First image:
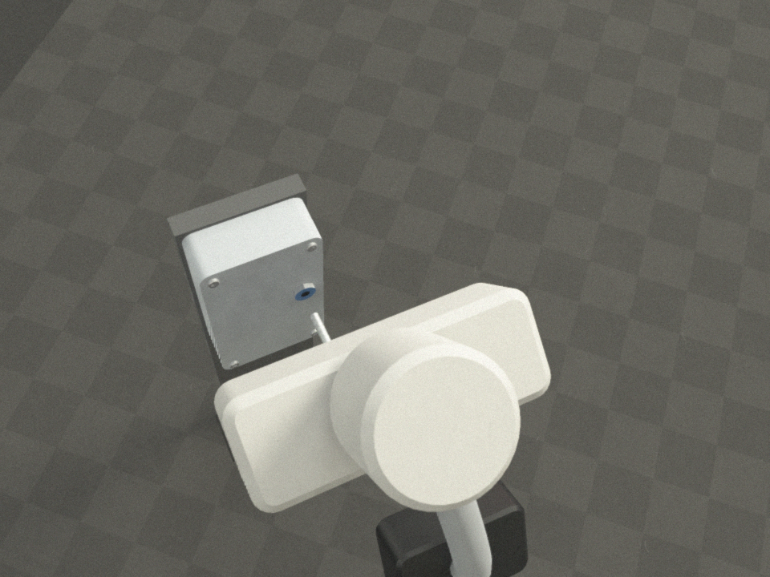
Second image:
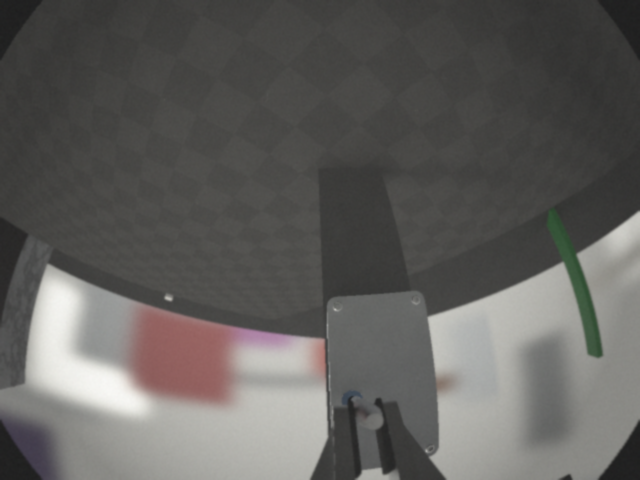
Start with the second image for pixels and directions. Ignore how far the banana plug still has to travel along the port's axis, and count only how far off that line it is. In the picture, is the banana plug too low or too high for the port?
It's too high in the picture.
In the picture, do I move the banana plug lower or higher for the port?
Move it lower in the picture.
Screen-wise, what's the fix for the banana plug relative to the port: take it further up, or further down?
Take it further down on the screen.
